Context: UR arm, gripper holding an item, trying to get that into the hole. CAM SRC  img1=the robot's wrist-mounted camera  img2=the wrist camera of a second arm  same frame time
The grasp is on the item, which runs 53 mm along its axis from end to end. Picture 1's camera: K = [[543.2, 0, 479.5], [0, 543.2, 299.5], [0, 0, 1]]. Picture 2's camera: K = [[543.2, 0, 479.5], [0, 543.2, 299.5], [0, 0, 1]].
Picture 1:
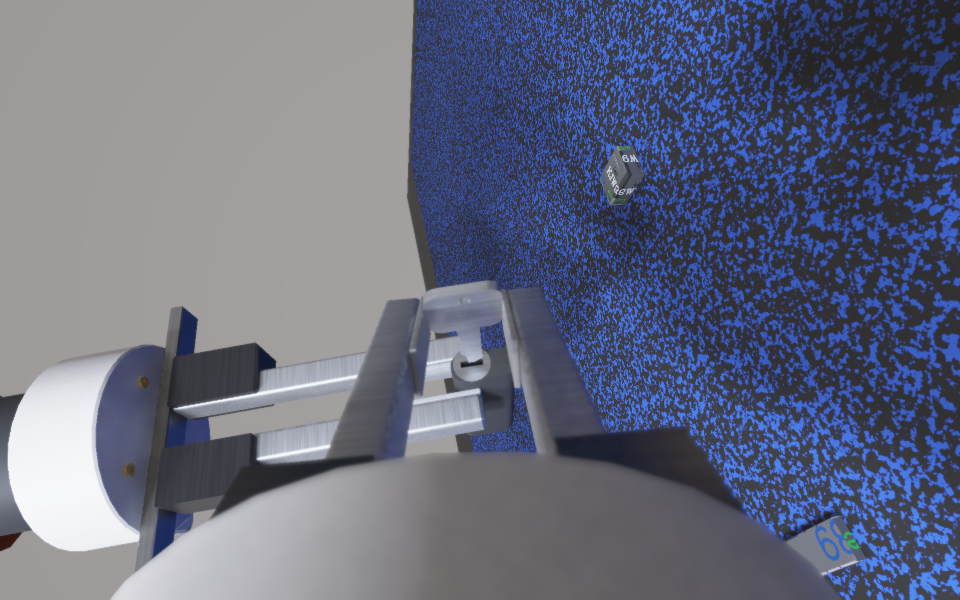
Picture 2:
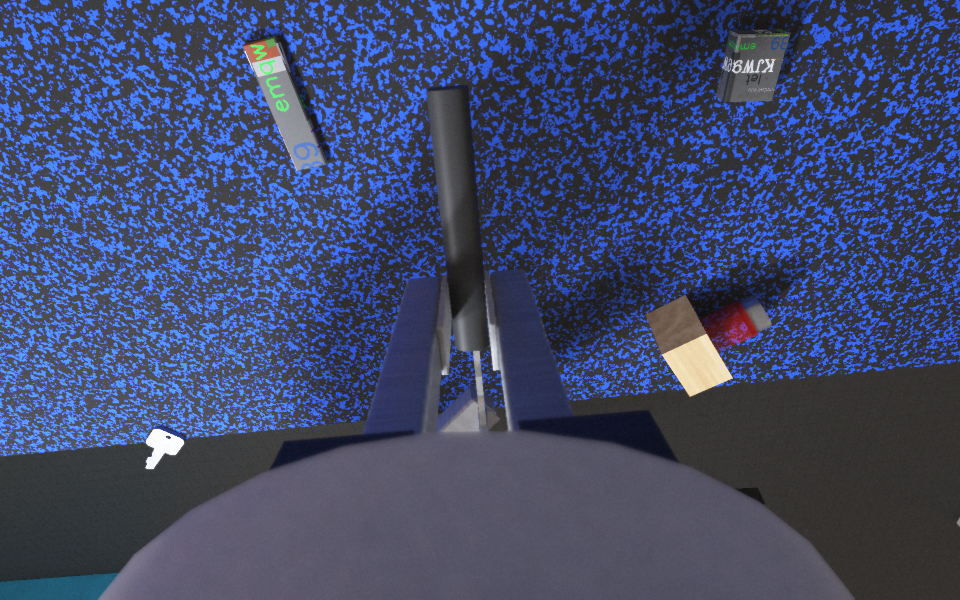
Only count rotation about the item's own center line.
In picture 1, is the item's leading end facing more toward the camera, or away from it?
away
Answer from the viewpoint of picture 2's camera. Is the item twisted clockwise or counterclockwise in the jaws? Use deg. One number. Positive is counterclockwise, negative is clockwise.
-4
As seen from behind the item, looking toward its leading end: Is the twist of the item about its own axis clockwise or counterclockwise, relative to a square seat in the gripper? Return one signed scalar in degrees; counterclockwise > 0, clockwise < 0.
4
